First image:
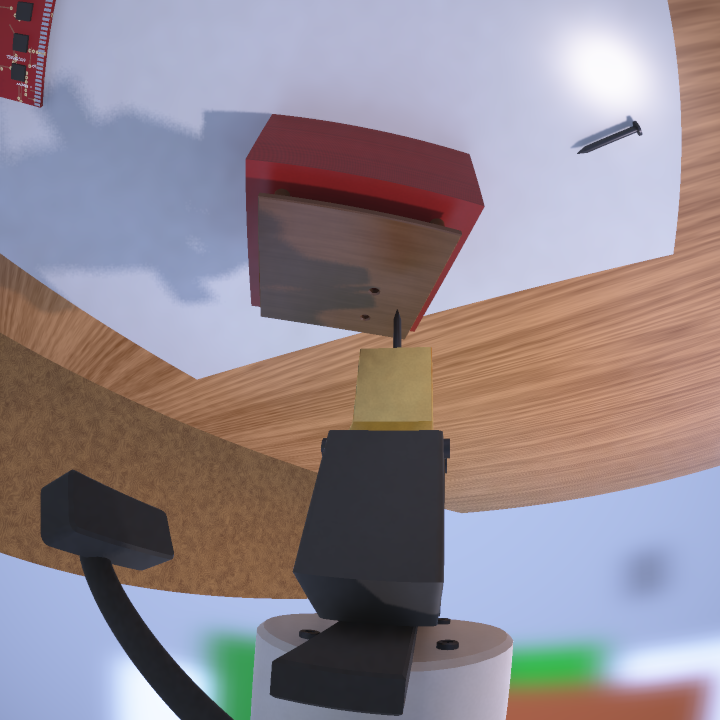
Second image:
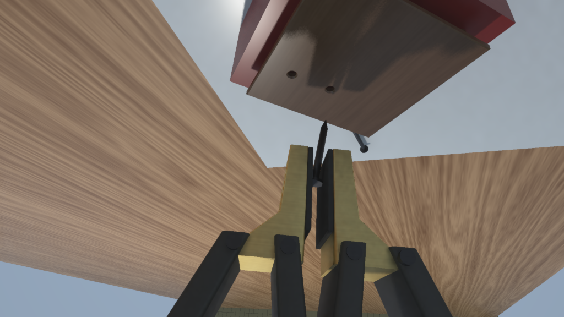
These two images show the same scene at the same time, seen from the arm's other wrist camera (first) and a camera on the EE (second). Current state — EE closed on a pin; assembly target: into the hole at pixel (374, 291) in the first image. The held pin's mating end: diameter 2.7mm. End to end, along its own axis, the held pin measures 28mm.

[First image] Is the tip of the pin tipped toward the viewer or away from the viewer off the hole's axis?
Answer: Toward
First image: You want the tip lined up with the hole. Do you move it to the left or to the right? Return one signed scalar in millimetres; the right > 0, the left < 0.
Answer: -8
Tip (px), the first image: [397, 309]
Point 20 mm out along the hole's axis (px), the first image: [371, 339]
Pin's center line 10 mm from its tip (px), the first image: [397, 336]
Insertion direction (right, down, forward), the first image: [0.07, -0.87, 0.49]
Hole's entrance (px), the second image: [330, 89]
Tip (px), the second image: [325, 120]
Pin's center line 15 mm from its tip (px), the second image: [319, 152]
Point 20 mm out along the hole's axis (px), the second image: [330, 133]
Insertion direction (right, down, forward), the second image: [0.07, -0.87, 0.49]
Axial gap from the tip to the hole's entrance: 8 mm
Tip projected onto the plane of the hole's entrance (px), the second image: [325, 103]
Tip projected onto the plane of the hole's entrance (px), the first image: [397, 290]
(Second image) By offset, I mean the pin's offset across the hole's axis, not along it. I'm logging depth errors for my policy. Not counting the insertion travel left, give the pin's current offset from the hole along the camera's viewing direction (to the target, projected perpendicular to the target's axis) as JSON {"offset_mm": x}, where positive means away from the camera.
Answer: {"offset_mm": 8}
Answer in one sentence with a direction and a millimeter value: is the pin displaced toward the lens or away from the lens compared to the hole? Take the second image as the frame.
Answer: It is displaced 8 mm away from the lens.
